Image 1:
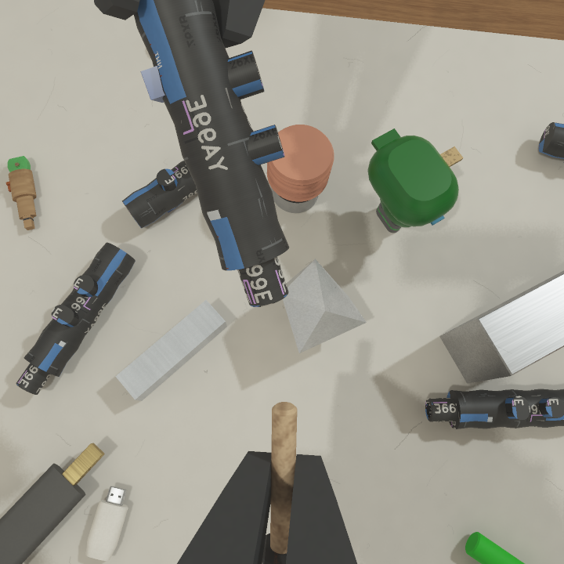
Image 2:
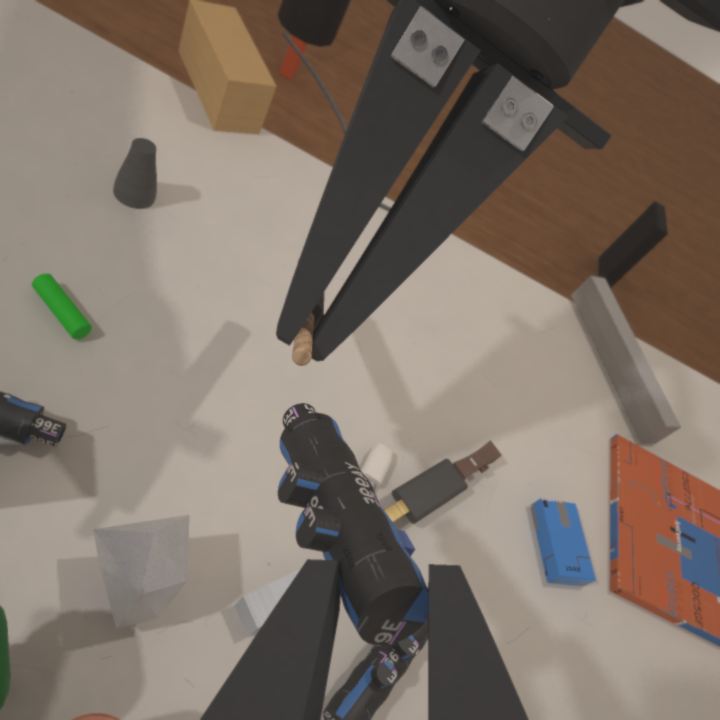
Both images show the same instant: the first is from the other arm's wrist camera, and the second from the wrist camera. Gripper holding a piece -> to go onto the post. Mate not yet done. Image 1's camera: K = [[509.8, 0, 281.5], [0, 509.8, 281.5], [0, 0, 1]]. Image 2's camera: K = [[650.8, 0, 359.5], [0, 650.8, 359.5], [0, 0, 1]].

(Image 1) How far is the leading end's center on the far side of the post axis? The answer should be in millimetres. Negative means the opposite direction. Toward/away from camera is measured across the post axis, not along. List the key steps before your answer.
Image 1: leading end at [269, 298], post at [284, 406]
Image 2: leading end at [299, 417], post at [301, 357]
Let g be the gap along the axis, d the offset away from image 1's camera, and s the offset to the right in image 1
s ≈ -4.6 mm
In image 1 it looks 28.1 mm out along the axis: 0.89 g + 0.46 d + 0.01 s = 28.1
In image 2 it looks 18.9 mm out along the axis: 0.37 g + 0.87 d - 0.32 s = 18.9
Solving: g = 27.3 mm, d = 8.4 mm
=> 8.4

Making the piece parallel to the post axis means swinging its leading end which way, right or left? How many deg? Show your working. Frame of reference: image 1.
Leading end at [269, 298]
50 mm back along its center line: [207, 113]
If it were straight, that would be at [271, 104]
The difference has a component of 63.3 px left
At about 4.06 px/mm, that's 63.3 / 4.06 = 15.6 mm
Its rear end leans asin(15.6 / 50) = 18° that way, so its leading end points right
=> 18° left

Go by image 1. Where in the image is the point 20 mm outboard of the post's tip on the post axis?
[286, 335]

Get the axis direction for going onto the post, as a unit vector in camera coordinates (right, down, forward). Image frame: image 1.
[-0.02, 0.97, 0.24]

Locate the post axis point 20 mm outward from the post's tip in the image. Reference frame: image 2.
[299, 380]

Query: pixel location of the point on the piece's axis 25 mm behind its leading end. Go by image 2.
[322, 464]

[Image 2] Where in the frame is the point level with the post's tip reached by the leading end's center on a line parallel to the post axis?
[302, 382]

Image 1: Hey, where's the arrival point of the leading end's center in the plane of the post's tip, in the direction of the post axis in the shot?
[268, 392]

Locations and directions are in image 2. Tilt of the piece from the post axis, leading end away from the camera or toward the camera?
Toward

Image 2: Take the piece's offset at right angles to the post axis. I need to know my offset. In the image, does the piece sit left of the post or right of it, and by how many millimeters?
Right of it, 1.4 mm

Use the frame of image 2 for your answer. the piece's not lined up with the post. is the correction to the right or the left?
to the left
